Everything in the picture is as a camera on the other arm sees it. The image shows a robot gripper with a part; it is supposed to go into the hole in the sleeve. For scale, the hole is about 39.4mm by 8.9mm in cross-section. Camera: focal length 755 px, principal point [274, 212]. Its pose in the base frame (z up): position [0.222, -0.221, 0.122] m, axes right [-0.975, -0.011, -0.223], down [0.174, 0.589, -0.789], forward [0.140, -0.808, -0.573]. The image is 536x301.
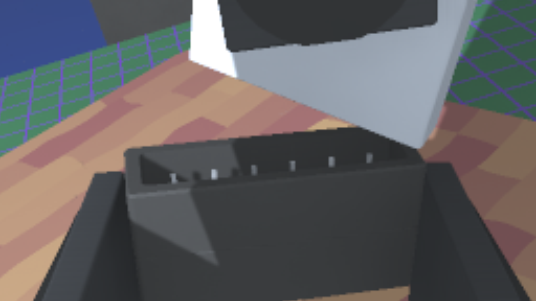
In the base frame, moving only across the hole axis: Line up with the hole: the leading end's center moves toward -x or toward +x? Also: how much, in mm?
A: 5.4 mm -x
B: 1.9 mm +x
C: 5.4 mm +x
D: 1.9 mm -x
C
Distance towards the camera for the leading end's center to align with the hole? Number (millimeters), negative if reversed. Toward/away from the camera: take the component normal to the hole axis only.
8.7
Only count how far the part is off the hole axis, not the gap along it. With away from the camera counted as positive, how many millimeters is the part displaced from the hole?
8.7 mm
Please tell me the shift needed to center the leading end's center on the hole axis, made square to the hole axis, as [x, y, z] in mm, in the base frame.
[5.4, 8.6, 1.2]
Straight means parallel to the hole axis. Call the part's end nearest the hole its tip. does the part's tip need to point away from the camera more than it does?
no
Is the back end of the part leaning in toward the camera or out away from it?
toward
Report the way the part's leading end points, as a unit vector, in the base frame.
[0.34, -0.09, -0.93]
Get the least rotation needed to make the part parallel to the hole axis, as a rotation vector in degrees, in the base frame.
[5, 7, 1]
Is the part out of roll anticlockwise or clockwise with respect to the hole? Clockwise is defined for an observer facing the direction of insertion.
clockwise
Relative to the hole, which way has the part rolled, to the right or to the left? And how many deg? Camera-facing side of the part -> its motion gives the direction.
38 deg left
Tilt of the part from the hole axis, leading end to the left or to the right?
left
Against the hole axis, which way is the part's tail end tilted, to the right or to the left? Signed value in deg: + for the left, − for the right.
-8
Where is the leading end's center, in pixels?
[310, 91]
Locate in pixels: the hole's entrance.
[273, 155]
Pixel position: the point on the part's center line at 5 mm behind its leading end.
[315, 63]
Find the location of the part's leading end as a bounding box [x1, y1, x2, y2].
[187, 39, 437, 151]
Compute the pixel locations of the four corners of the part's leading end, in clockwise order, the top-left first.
[187, 60], [215, 39], [437, 124], [419, 151]
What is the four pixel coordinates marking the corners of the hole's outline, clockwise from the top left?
[138, 153], [391, 128], [409, 158], [141, 186]
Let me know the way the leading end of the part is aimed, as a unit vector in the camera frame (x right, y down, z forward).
[-0.13, 0.74, 0.66]
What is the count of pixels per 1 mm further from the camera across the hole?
3.5
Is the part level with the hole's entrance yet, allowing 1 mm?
no
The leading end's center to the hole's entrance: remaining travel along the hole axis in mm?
6.3 mm
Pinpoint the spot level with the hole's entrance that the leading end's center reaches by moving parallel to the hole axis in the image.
[309, 127]
